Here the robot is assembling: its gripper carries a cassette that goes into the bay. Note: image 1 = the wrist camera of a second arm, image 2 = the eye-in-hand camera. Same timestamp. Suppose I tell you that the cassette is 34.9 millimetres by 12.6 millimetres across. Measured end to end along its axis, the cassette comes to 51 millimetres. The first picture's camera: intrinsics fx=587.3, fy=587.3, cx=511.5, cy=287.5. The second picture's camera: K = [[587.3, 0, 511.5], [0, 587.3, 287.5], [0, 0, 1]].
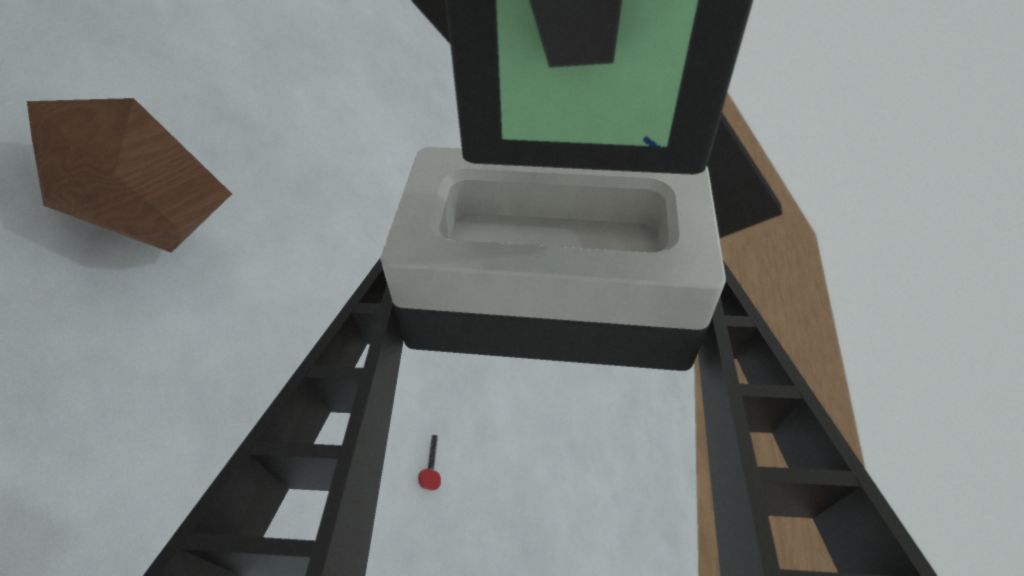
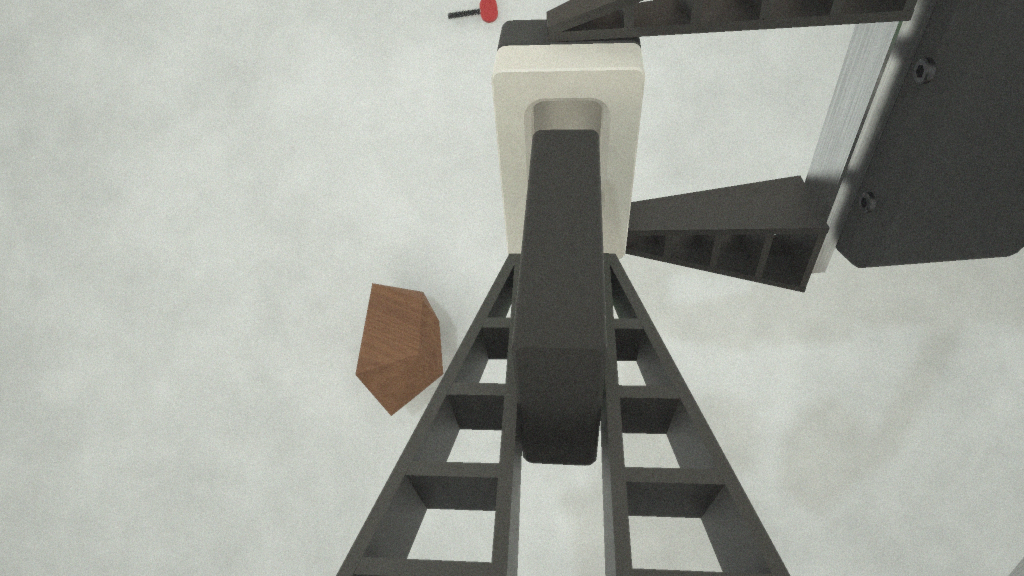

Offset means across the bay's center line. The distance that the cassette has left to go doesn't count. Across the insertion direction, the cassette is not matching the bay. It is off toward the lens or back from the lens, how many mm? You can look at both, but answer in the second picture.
Toward the lens, 3.9 mm.
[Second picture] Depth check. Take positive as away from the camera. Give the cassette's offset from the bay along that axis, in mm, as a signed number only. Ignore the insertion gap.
-3.9
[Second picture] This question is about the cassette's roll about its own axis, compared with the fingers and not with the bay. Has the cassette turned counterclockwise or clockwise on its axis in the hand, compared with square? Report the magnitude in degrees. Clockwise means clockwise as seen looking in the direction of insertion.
0°
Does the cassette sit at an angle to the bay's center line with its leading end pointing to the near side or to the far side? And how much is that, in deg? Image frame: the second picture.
0°
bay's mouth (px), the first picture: (554, 207)
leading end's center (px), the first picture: (582, 145)
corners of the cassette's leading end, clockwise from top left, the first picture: (477, 118), (694, 128), (701, 175), (465, 163)
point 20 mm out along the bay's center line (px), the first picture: (558, 100)
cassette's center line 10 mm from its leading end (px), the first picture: (587, 84)
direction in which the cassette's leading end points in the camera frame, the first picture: [0.02, 0.65, 0.76]
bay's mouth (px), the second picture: (566, 178)
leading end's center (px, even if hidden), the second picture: (565, 200)
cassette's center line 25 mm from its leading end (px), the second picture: (562, 288)
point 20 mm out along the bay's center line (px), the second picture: (564, 238)
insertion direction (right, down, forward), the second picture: [0.08, -0.74, 0.67]
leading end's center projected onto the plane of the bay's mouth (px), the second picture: (566, 164)
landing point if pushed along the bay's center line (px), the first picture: (577, 208)
